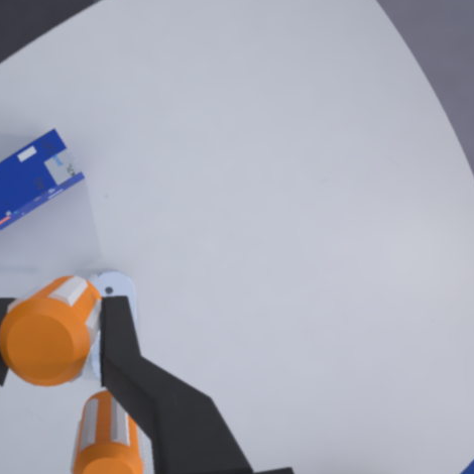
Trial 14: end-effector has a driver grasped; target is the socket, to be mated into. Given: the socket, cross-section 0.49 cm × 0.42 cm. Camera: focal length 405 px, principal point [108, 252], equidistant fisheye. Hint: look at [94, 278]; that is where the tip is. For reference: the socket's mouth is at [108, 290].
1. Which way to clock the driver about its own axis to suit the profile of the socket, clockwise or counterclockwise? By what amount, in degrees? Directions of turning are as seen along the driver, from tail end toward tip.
Hard to tell from this view: probably between 14° clockwise and 16° counterclockwise. A closer look or another angle would help.

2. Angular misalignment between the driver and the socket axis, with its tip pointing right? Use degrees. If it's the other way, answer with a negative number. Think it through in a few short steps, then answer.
Tip at [94, 278]
50 mm back along its center line: [81, 294]
If it were straight, that would be at [88, 295]
The difference has a component of 7.2 px left
At about 2.52 px/mm, that's 7.2 / 2.52 = 2.9 mm
Its tail end leans asin(2.9 / 50) = 3° that way, so its tip points right
Answer: +3

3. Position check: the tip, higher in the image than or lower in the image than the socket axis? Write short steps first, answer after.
Tip at [94, 278], socket at [108, 290]
Gap along the axis ≈ 12.3 mm
Pushed straight in, it lands at [95, 274]
Its miss has a component of 15.6 px up in the image
Scale that way ≈ 1.8 px/mm
Offset = 15.6 / 1.8 = 8.7 mm
Answer: Higher
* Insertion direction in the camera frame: [0.01, -0.08, 1.00]
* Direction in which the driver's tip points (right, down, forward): [0.07, -0.07, 1.00]
